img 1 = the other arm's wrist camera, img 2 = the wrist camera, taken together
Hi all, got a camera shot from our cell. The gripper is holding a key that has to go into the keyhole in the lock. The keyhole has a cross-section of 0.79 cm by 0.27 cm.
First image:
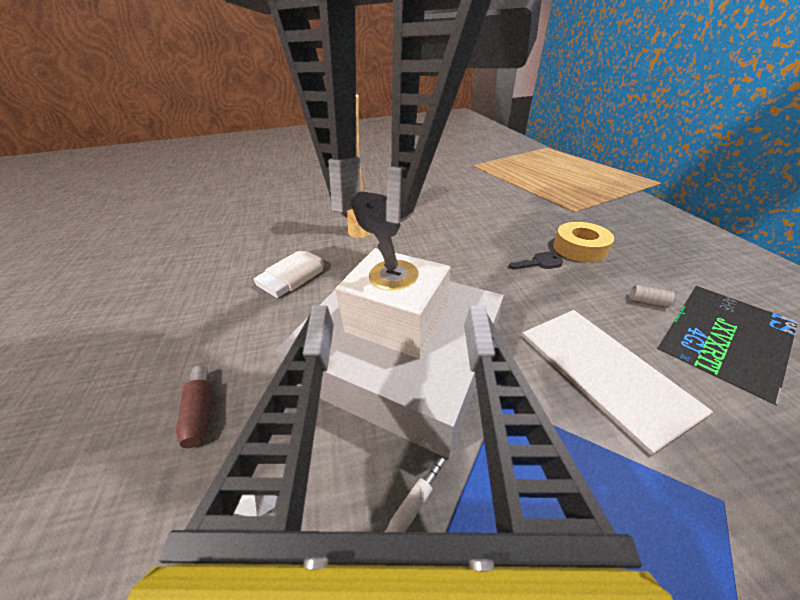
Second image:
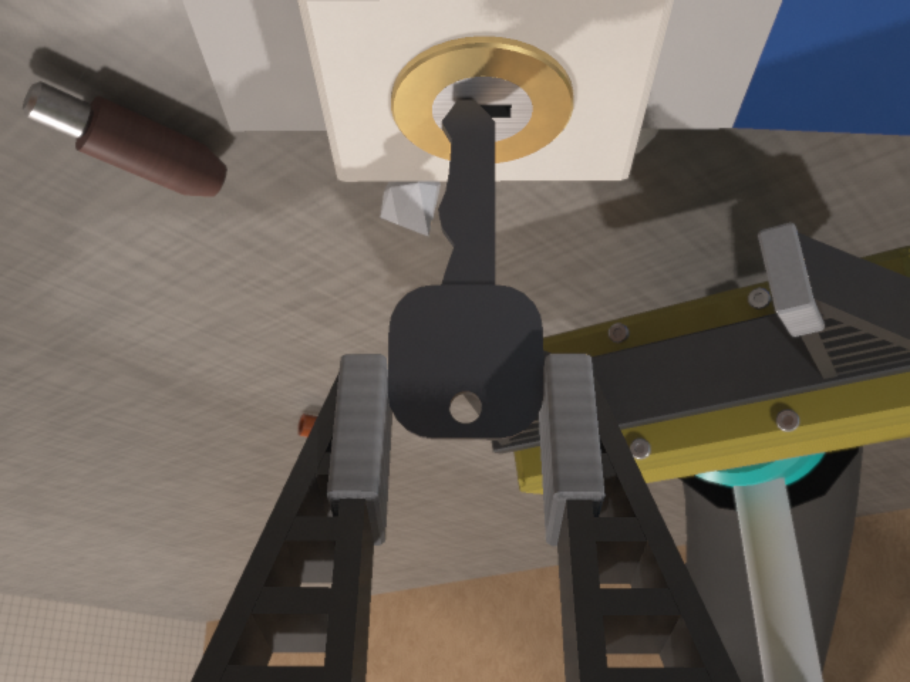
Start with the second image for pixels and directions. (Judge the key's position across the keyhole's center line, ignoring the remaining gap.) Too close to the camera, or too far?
Too close.
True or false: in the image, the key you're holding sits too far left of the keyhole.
True
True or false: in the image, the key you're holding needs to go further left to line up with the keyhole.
False
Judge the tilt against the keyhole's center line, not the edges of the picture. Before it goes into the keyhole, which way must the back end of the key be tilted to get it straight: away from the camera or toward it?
The back end must be tilted 16° toward the camera.
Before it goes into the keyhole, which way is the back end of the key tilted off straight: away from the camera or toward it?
The back end is tilted 16° away from the camera.
